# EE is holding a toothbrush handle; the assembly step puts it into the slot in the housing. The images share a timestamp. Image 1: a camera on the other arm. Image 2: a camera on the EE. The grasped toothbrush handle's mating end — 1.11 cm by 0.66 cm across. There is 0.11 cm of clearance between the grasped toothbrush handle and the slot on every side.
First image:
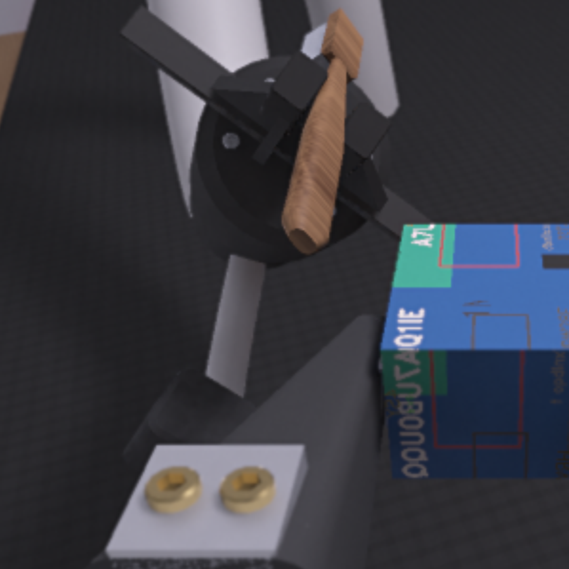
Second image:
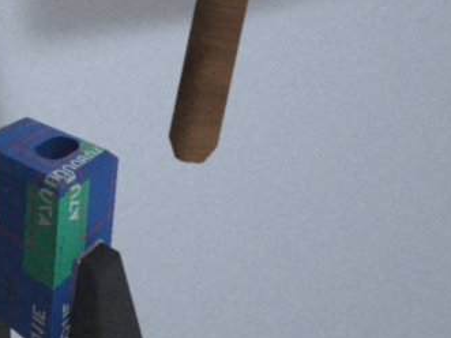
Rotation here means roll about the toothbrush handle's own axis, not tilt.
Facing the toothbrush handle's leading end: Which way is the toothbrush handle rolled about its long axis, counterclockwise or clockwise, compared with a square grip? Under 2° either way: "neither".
clockwise
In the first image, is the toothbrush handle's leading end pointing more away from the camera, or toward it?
toward
